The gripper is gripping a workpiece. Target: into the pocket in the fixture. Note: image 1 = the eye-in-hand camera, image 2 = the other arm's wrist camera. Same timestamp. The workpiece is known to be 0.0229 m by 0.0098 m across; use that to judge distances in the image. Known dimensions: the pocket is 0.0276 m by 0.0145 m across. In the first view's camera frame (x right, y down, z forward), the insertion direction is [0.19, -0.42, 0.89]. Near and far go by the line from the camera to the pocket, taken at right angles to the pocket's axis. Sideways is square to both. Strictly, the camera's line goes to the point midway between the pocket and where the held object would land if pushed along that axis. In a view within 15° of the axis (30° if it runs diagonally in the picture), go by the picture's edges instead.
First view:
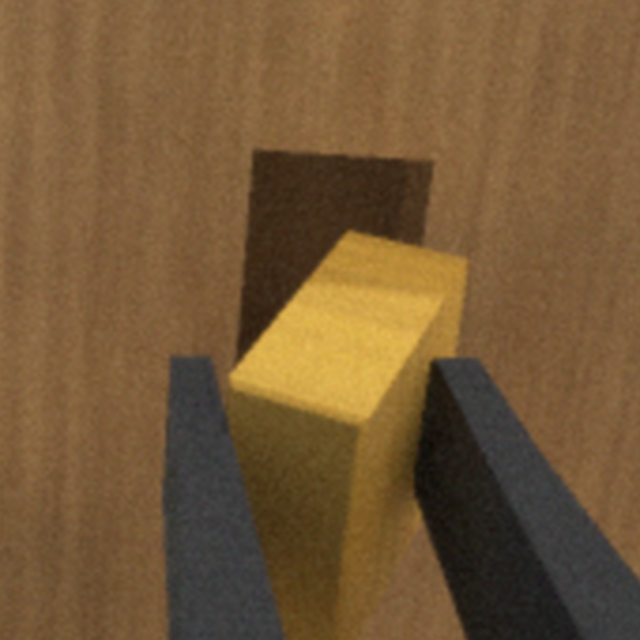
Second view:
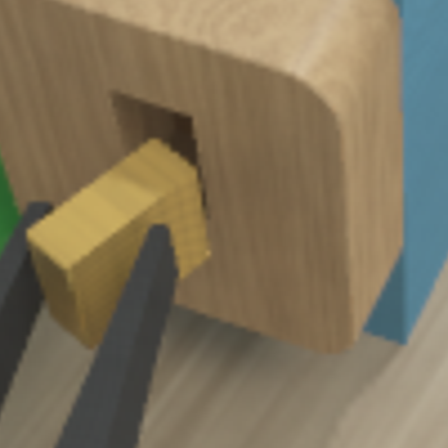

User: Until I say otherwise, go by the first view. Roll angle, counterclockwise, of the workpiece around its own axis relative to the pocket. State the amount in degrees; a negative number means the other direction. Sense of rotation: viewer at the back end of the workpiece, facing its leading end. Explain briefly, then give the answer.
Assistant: Across its leading end, its midline runs from (342, 349) to (446, 378)
Matched to the pocket, that would run from (342, 349) to (446, 378)
So it's rolled about 0°
Answer: 0
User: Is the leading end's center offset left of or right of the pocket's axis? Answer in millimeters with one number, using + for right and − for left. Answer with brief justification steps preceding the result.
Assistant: Leading end at (393, 363), pocket at (327, 300)
Gap along the axis ≈ 3.8 mm
Pushed straight in, it lands at (390, 340)
Its miss has a component of 58.8 px right
Scale that way ≈ 12.01 px/mm
Offset = 58.8 / 12.01 = 4.9 mm
Answer: 4.9
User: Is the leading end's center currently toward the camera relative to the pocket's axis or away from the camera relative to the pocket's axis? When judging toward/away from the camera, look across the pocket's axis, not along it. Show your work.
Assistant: The first view: leading end at (393, 363), pocket at (327, 300)
The second view: leading end at (184, 197), pocket at (161, 157)
Let g be the gap along the axis, d the offset away from the first view's camera, and s the offset to the right in the first view
s ≈ 4.9 mm
In the first view it looks 5.5 mm out along the axis: 0.5 g + 0.86 d - 0.03 s = 5.5
In the second view it looks 3.5 mm out along the axis: 0.86 g + 0.42 d - 0.31 s = 3.5
Solving: g = 3.7 mm, d = 4.4 mm
Answer: Away
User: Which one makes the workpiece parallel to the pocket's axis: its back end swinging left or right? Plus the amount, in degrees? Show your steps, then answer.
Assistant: Leading end at (393, 363)
20 mm back along its center line: (314, 486)
If it were straight, that would be at (413, 512)
The difference has a component of 96.3 px left
At about 14.08 px/mm, that's 96.3 / 14.08 = 6.8 mm
Its back end leans asin(6.8 / 20) = 20° that way, so its leading end points right
Answer: 20° right
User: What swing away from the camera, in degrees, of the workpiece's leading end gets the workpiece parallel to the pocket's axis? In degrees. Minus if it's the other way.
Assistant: -5
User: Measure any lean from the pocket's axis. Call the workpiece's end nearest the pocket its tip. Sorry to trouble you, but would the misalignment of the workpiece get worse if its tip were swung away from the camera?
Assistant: Yes
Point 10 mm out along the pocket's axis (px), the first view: (331, 363)
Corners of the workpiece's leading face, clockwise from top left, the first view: (355, 235), (464, 260), (430, 487), (329, 456)
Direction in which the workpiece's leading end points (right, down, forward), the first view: [0.52, -0.35, 0.78]
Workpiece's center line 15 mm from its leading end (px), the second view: (115, 250)
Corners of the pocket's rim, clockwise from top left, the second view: (108, 89), (191, 116), (210, 220), (134, 195)
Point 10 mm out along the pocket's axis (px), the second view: (133, 202)
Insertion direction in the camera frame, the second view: [0.34, -0.78, 0.52]
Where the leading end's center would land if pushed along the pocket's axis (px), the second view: (194, 180)
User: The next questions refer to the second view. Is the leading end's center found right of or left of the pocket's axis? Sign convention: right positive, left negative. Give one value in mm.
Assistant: 6.5
